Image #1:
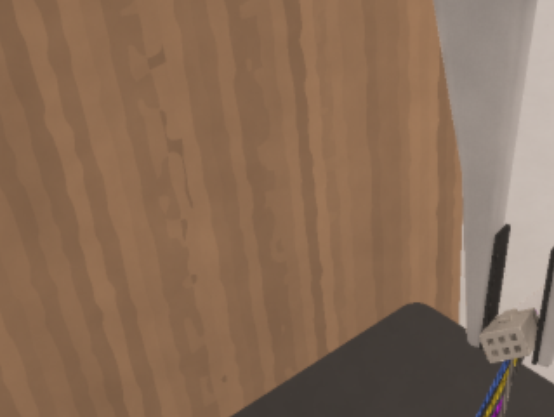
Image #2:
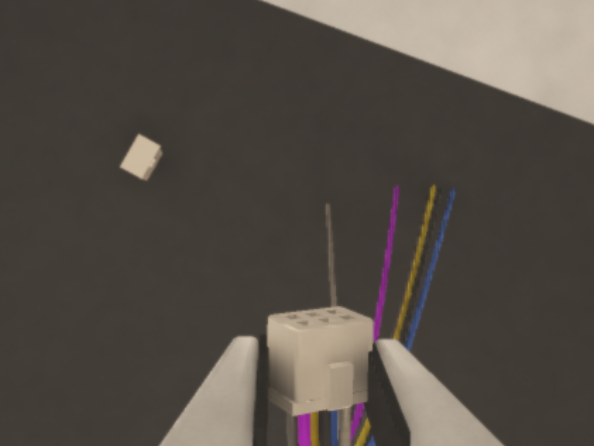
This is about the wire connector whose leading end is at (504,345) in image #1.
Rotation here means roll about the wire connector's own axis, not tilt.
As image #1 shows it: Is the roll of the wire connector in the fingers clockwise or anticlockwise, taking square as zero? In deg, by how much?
29° anticlockwise

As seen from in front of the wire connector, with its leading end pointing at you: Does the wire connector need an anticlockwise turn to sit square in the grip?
no

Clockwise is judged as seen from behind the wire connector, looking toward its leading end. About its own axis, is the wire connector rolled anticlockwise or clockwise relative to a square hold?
clockwise

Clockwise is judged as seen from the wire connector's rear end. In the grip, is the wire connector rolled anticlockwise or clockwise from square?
clockwise
